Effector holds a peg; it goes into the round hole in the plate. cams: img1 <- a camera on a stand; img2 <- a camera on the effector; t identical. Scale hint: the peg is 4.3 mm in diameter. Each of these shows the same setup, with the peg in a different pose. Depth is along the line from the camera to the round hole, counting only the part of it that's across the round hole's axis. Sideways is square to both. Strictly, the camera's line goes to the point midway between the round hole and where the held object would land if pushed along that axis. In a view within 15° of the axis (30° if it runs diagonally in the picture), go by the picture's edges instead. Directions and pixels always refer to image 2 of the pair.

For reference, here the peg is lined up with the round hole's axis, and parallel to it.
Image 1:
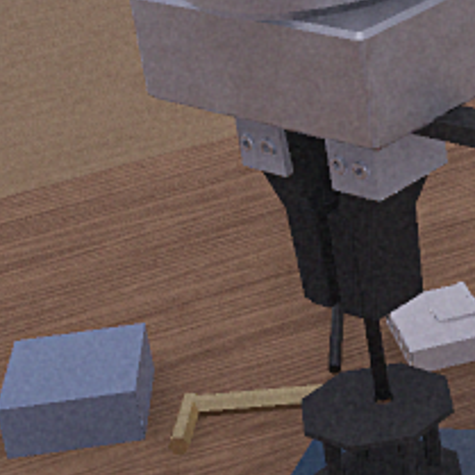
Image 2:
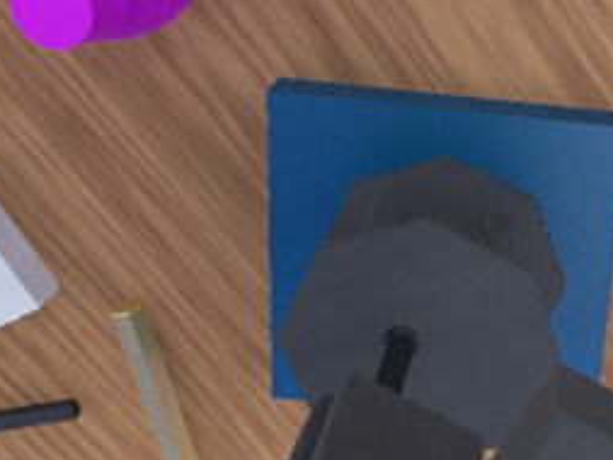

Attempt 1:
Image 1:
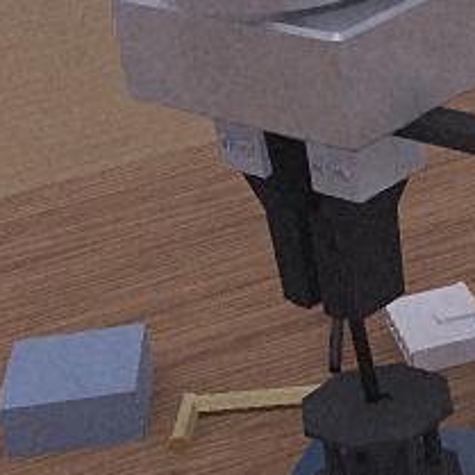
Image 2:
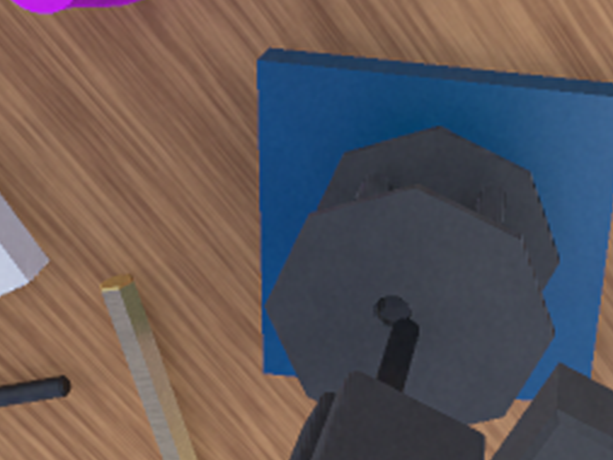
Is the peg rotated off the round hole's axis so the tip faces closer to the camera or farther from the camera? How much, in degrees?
4 deg closer

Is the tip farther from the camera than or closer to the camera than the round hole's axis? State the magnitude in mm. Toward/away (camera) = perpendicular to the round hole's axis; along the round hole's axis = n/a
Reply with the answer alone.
1.5 mm farther
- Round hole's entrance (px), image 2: (392, 312)
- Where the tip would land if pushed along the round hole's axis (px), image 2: (407, 325)
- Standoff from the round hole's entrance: 0.6 mm

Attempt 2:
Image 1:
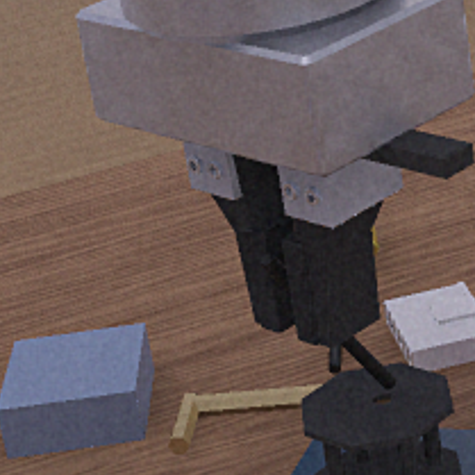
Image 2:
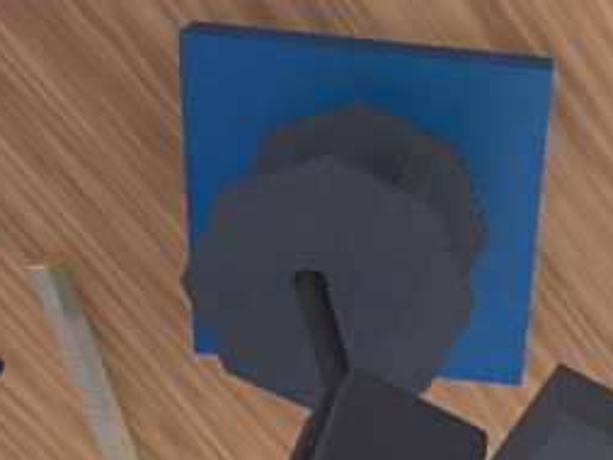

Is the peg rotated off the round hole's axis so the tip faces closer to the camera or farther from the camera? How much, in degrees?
10 deg closer

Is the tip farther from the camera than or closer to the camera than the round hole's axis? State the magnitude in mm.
3.7 mm closer

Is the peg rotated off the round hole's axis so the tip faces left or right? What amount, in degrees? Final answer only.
30 deg left
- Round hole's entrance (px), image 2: (309, 285)
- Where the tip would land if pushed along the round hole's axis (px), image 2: (318, 266)
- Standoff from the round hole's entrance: 5.6 mm

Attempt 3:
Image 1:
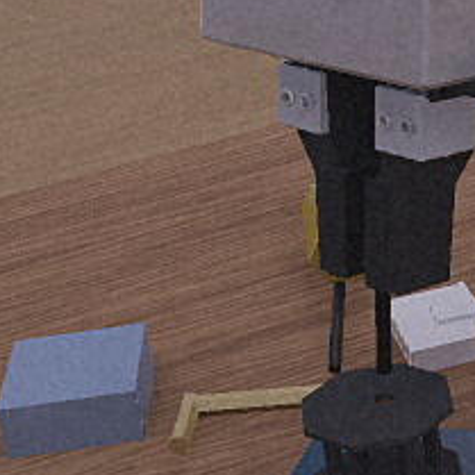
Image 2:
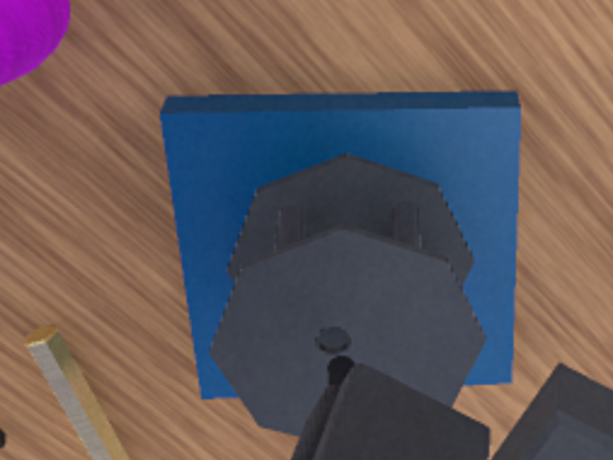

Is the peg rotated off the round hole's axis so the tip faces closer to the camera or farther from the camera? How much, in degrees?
9 deg farther

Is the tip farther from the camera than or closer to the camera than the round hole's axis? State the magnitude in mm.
2.3 mm closer

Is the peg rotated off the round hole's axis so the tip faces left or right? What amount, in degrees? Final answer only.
3 deg left
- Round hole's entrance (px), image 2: (333, 341)
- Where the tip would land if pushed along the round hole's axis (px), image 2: (342, 330)
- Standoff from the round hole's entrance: 9.7 mm

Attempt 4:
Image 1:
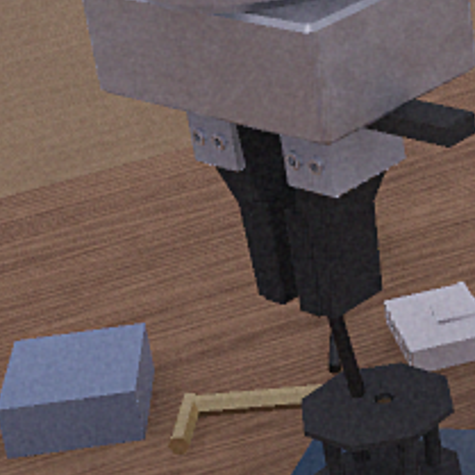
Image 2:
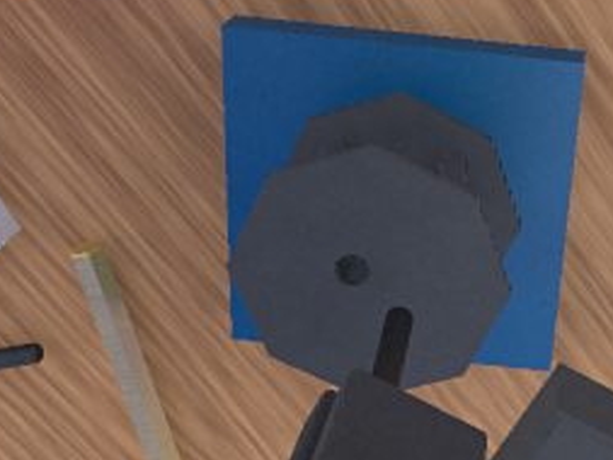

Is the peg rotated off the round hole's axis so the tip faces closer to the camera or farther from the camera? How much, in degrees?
6 deg closer

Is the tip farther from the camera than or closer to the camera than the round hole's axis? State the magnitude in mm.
1.0 mm farther

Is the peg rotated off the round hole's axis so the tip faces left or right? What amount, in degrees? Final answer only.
3 deg left
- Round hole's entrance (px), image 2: (352, 271)
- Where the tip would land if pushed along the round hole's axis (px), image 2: (406, 296)
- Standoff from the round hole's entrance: 6.0 mm
